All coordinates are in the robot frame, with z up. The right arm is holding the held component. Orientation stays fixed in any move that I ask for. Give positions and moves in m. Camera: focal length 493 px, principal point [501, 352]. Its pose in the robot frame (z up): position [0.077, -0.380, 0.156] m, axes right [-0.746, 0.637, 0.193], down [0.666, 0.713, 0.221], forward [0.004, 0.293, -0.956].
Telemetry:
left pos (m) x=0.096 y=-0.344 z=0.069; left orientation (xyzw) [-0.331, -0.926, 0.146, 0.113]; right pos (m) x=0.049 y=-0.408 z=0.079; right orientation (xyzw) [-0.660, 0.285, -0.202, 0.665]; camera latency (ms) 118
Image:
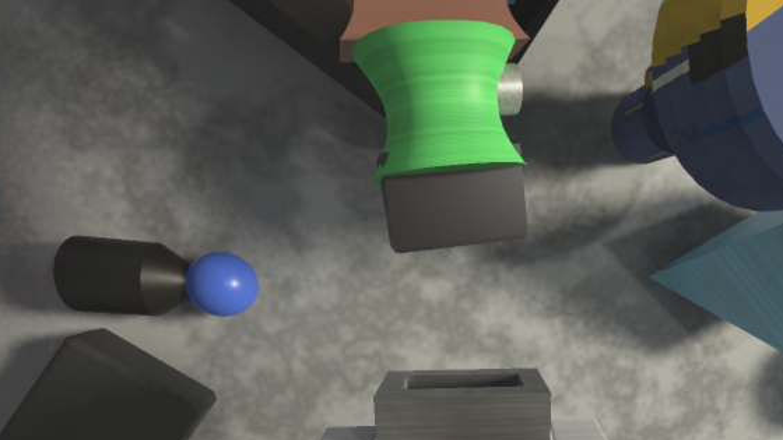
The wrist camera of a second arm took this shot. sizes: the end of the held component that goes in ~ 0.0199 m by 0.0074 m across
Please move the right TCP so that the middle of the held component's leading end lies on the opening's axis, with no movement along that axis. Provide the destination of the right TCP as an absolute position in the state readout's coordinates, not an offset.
x=0.048 y=-0.407 z=0.072

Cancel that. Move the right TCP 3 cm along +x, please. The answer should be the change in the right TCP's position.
x=0.030 y=0.000 z=0.000
